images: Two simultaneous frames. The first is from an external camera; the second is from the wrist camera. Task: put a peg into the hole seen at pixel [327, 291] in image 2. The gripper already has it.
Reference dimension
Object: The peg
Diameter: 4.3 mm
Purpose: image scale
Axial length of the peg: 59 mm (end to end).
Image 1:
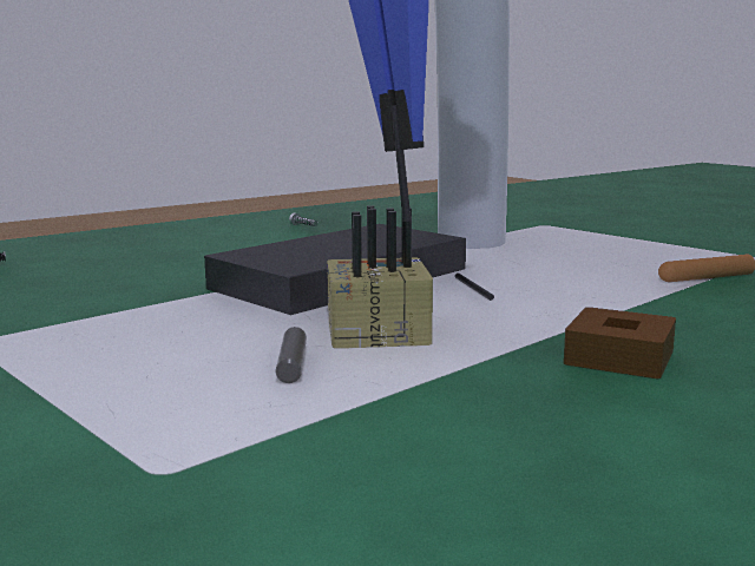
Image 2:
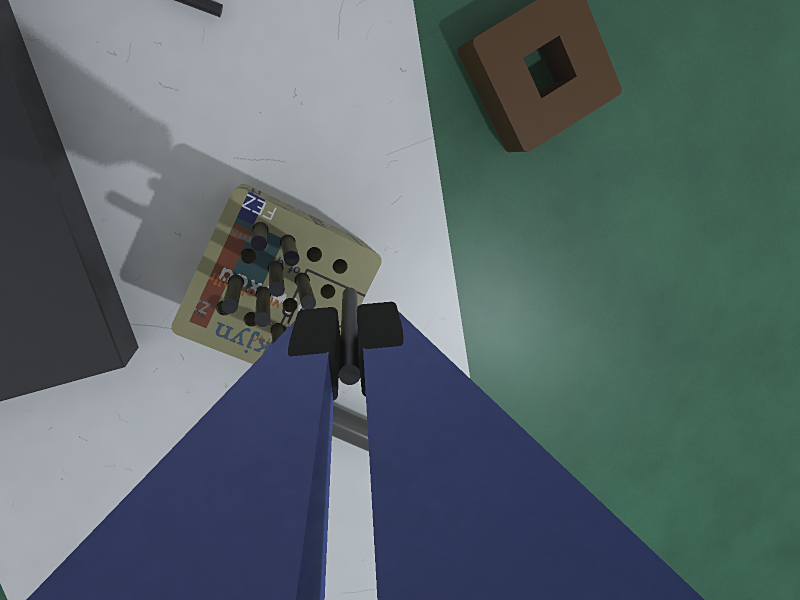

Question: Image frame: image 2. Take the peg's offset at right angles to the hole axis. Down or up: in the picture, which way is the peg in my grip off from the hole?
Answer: up
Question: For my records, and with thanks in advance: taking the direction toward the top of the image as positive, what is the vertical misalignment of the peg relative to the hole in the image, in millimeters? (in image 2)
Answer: +5.4 mm
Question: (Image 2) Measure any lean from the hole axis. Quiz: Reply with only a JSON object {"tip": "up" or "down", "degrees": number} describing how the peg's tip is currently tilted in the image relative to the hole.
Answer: {"tip": "up", "degrees": 2}
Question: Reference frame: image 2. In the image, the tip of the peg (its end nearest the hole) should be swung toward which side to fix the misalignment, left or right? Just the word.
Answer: left
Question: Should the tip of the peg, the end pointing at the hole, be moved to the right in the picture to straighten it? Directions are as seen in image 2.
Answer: No
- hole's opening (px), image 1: (394, 275)
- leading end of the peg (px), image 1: (407, 221)
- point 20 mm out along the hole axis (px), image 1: (394, 237)
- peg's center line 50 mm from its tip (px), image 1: (396, 123)
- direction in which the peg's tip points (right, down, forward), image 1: [0.11, 0.98, 0.15]
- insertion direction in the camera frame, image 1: [0.00, 0.97, 0.25]
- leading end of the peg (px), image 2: (349, 294)
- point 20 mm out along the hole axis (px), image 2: (334, 305)
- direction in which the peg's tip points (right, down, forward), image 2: [-0.08, -0.28, 0.96]
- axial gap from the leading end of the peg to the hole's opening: 28.8 mm
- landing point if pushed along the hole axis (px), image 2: (338, 275)
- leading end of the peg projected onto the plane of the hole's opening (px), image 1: (406, 275)
